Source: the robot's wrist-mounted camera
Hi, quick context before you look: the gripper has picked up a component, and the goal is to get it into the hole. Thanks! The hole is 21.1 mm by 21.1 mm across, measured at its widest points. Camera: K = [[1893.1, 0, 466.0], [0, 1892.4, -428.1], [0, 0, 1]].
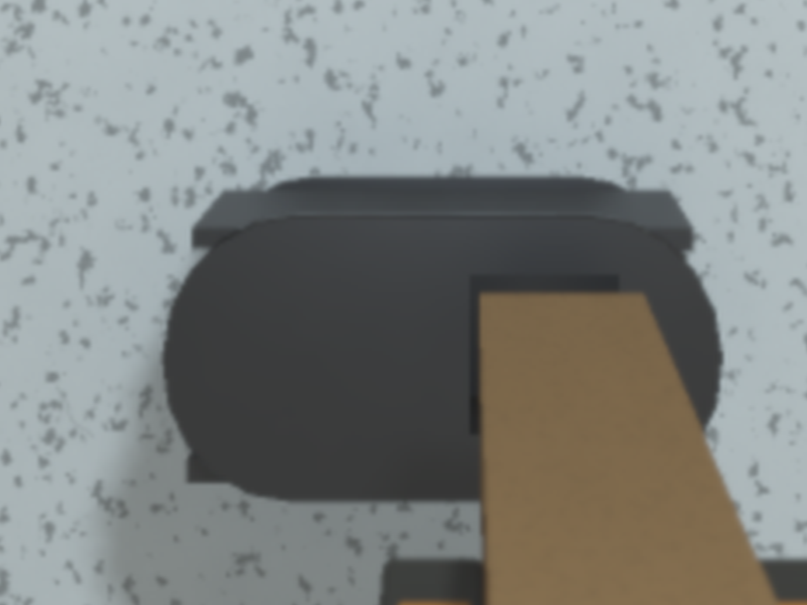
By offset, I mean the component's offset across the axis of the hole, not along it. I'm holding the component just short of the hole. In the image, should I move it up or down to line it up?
down
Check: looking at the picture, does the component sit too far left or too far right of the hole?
Too far right
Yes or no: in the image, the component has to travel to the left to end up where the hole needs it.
Yes
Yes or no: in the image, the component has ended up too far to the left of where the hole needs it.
No
